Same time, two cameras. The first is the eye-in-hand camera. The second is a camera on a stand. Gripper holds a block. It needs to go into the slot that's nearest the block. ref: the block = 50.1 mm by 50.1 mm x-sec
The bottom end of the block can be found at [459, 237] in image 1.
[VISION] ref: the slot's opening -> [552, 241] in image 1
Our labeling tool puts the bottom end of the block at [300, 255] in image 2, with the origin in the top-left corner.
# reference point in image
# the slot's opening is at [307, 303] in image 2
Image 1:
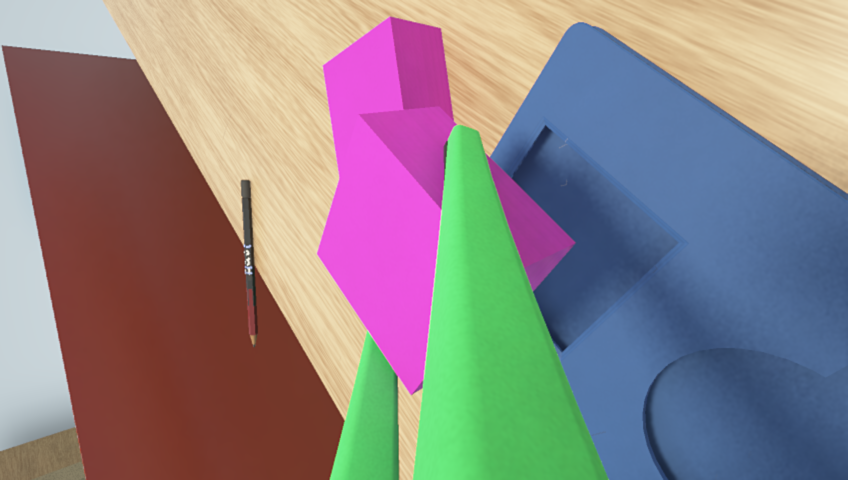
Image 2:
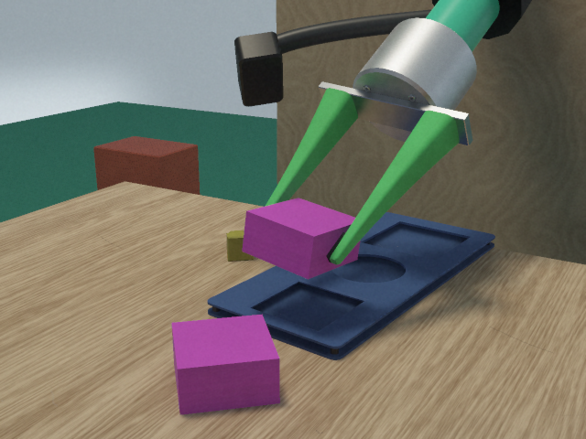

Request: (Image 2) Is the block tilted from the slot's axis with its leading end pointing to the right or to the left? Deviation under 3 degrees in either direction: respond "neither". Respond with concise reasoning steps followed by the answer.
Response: Leading end at [300, 255]
20 mm back along its center line: [304, 224]
If it were straight, that would be at [300, 224]
The difference has a component of 4.0 px to the right
At about 1.68 px/mm, that's 4.0 / 1.68 = 2.4 mm
Its back end leans asin(2.4 / 20) = 7° that way, so its leading end points to the left
Answer: left

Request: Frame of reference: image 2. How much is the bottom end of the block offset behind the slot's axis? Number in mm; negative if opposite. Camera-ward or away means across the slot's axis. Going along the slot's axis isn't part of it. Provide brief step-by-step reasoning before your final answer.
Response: Image 2: leading end at [300, 255], slot at [307, 303]
Image 1: leading end at [459, 237], slot at [552, 241]
Let g be the gap along the axis, d the offset away from image 2's camera, and s the offset to the right in image 2
s ≈ -5.0 mm
In image 2 it looks 28.5 mm out along the axis: 0.9 g + 0.43 d = 28.5
In image 1 it looks 23.6 mm out along the axis: 0.56 g - 0.77 d + 0.31 s = 23.6
Solving: g = 35.1 mm, d = -7.1 mm
Answer: -7.1

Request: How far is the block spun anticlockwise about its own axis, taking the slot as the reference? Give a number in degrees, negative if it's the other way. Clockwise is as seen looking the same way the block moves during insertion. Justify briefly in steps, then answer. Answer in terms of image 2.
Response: Across its leading end, its midline runs from [268, 243] to [333, 269]
Matched to the slot, that would run from [268, 243] to [334, 268]
So it's rolled about 2° clockwise
Answer: -2

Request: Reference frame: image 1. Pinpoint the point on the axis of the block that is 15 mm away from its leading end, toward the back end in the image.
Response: [418, 251]

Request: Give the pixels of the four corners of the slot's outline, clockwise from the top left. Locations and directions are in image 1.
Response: [543, 124], [677, 243], [560, 353], [467, 240]

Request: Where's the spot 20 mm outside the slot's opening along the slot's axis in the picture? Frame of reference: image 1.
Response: [513, 251]

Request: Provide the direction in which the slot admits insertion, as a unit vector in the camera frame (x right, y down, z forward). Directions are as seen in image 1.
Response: [0.75, -0.13, 0.65]

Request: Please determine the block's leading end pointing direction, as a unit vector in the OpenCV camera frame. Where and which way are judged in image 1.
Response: [0.75, -0.25, 0.62]

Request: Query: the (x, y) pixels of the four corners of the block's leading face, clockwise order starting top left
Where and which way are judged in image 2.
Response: [242, 251], [293, 235], [357, 259], [308, 279]

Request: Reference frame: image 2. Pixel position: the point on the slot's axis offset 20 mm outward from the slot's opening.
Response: [308, 273]

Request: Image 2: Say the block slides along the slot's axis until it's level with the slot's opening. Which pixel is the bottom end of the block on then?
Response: [300, 308]

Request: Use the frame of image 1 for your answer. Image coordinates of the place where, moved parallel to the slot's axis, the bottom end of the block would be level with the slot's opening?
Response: [533, 223]

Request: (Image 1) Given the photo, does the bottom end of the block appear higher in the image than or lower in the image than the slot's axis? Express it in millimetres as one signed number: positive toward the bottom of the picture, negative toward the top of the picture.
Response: -7.1

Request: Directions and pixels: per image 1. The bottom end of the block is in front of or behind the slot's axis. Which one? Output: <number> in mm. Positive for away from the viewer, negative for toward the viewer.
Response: 5.3

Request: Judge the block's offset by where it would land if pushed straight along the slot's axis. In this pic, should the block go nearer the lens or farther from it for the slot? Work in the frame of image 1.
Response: Nearer
